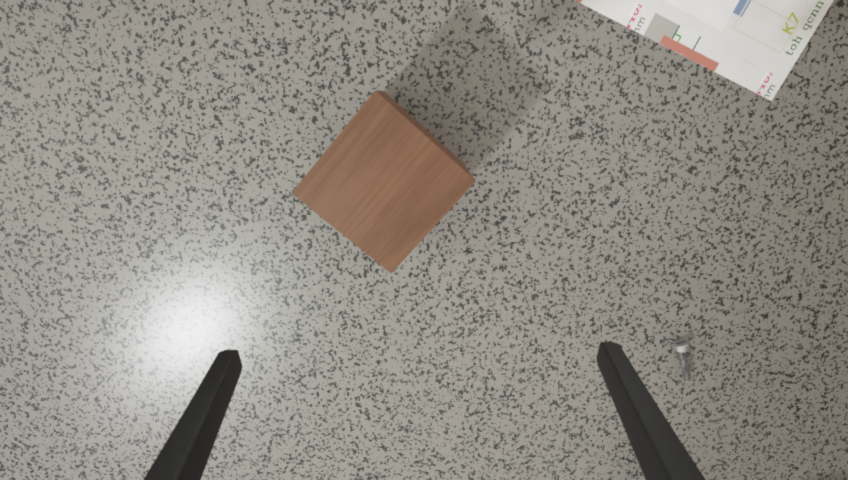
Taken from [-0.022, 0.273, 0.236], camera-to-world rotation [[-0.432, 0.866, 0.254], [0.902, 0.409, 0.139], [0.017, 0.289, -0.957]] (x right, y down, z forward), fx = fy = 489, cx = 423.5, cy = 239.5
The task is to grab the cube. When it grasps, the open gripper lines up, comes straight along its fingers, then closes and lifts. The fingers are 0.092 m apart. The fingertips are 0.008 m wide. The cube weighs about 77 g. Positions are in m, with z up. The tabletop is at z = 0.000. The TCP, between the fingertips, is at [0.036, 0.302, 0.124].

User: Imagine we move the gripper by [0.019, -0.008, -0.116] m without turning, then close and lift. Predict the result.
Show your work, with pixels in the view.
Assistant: Open fingertips: [293, 260] and [480, 257]
Their height above the table: 0.009 m
Way in: clear.
Between the pads: nothing. They close 0.004 m to the side of it.
Answer: The fingers miss it, and close on air.

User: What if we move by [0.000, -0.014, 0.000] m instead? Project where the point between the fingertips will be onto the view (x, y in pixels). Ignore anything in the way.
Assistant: [368, 333]

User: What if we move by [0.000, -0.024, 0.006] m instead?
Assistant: [331, 330]
